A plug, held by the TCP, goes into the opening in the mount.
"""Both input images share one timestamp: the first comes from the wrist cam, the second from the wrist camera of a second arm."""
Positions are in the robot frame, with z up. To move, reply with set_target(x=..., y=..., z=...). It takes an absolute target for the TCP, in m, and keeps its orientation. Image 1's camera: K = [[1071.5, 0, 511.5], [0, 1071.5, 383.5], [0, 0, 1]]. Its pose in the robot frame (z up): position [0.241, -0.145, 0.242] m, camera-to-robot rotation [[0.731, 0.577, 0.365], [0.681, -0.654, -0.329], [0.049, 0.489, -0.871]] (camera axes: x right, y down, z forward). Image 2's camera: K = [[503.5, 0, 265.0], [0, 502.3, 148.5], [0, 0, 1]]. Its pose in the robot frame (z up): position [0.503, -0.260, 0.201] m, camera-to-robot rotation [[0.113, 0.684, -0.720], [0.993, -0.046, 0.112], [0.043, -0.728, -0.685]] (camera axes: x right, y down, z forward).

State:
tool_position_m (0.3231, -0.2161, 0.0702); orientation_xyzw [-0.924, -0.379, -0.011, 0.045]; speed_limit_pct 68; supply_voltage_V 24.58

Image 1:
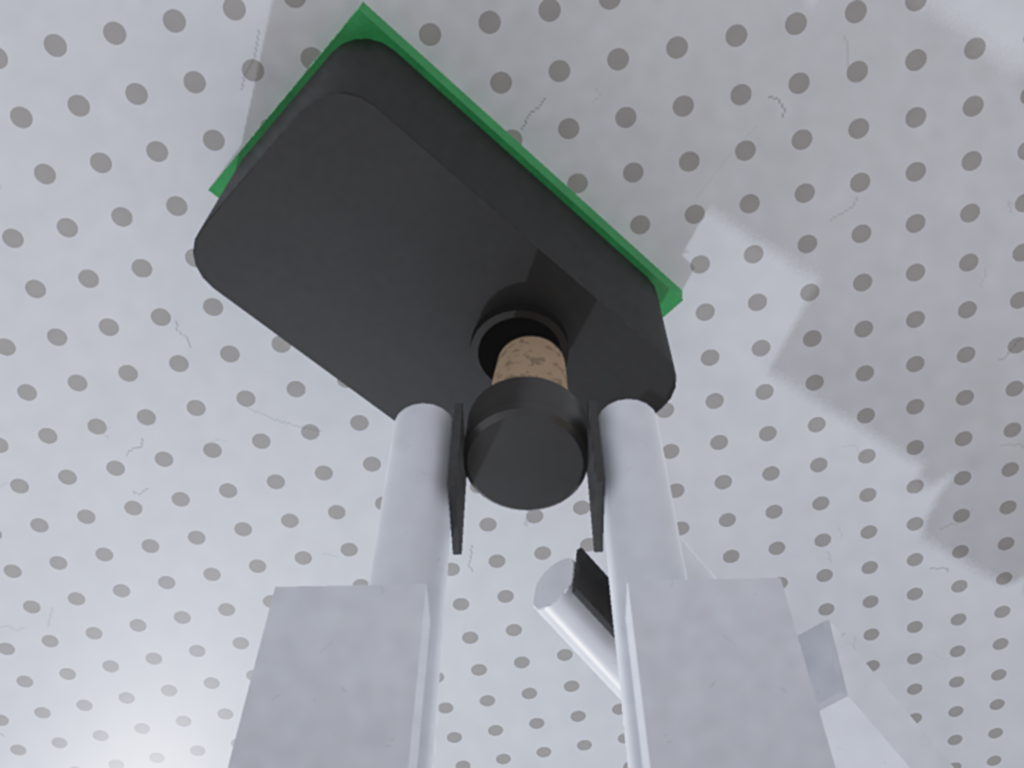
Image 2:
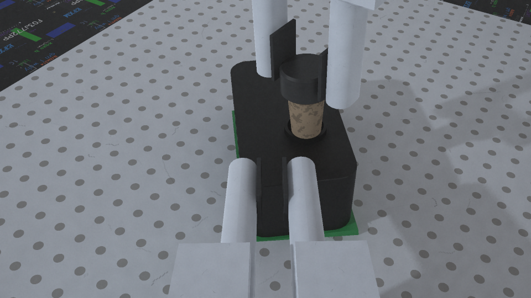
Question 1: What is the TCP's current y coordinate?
-0.2161
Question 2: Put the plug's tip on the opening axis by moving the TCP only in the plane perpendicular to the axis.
set_target(x=0.3195, y=-0.2158, z=0.0702)
